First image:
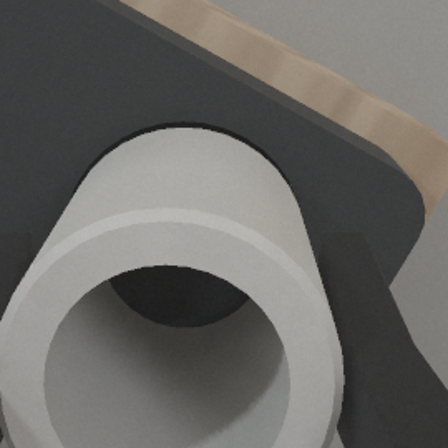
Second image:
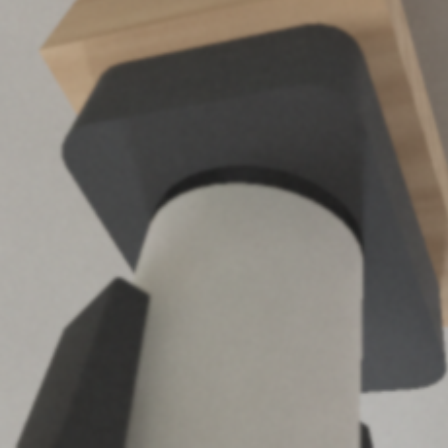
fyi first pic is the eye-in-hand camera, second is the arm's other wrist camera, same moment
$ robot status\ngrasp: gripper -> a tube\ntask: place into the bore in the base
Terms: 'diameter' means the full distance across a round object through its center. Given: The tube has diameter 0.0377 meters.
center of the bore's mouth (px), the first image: (183, 240)
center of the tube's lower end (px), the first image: (184, 247)
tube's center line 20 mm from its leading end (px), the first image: (178, 293)
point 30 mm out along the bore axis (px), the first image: (182, 318)
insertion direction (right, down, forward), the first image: [-0.02, -0.13, 0.99]
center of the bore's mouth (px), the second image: (256, 243)
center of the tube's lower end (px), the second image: (254, 257)
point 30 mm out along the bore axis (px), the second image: (223, 423)
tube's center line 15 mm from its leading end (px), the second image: (239, 342)
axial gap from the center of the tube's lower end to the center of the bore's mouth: 3.0 mm
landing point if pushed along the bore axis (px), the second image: (256, 243)
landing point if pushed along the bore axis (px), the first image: (184, 240)
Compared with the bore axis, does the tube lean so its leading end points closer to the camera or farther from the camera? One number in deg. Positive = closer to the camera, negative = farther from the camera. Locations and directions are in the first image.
-2
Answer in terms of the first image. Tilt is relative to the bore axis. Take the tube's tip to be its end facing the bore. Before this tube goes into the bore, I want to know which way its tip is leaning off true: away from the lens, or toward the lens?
Away from the lens
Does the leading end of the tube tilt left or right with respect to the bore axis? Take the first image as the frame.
right
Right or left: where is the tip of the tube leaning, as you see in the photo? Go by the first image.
right
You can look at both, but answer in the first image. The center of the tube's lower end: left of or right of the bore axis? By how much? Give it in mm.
0.1 mm right
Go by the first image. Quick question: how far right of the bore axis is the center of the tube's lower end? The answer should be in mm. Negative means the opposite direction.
0.1
